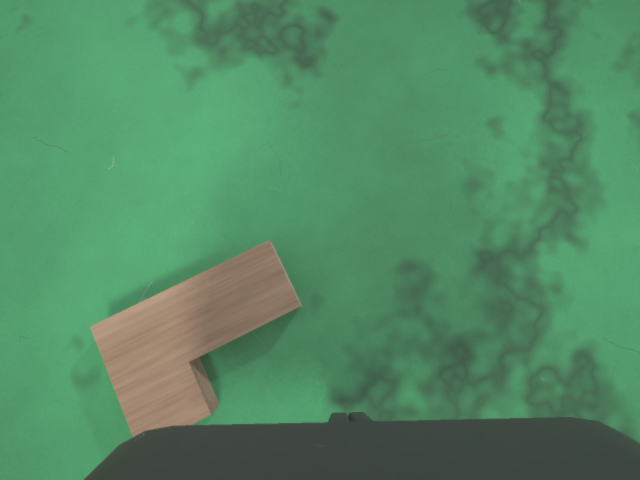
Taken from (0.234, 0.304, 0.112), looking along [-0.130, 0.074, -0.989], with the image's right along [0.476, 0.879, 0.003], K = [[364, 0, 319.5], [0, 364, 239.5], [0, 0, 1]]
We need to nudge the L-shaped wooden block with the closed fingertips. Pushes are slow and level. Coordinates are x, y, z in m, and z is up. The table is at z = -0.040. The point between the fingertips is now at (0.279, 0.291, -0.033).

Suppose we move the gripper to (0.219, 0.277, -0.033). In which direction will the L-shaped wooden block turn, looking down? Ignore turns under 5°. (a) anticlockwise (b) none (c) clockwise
a
